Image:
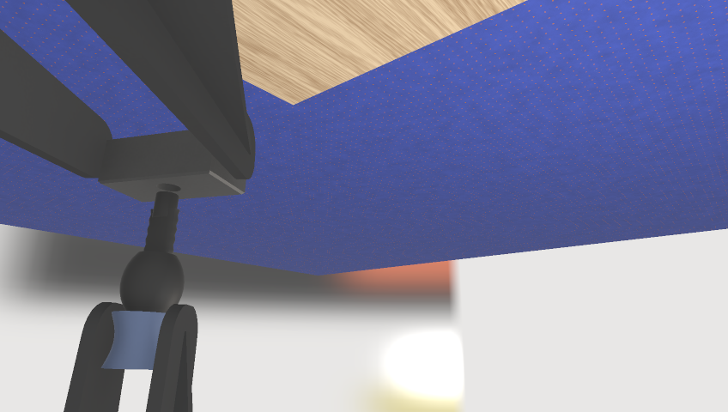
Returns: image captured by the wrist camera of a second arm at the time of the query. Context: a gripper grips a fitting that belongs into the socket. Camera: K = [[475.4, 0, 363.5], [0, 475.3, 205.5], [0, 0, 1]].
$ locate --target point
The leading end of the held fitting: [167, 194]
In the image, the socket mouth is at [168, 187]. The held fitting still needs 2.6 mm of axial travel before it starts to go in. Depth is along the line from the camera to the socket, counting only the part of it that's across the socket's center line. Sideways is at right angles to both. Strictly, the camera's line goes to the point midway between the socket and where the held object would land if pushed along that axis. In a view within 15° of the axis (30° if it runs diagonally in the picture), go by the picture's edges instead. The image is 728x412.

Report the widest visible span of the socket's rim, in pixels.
25
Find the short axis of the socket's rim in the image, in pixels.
7
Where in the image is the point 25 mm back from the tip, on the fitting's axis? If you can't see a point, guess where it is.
[155, 267]
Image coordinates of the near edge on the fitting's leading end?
[168, 191]
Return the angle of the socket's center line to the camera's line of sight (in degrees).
72
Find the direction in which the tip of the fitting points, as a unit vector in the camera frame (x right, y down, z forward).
[0.03, -0.95, 0.31]
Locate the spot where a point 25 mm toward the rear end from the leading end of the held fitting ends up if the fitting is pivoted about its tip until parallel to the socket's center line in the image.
[155, 267]
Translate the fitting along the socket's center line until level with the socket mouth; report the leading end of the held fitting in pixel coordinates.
[168, 187]
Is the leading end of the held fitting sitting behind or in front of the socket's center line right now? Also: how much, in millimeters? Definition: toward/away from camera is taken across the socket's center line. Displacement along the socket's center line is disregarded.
0.0 mm
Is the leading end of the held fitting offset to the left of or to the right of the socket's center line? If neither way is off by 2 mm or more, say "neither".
neither
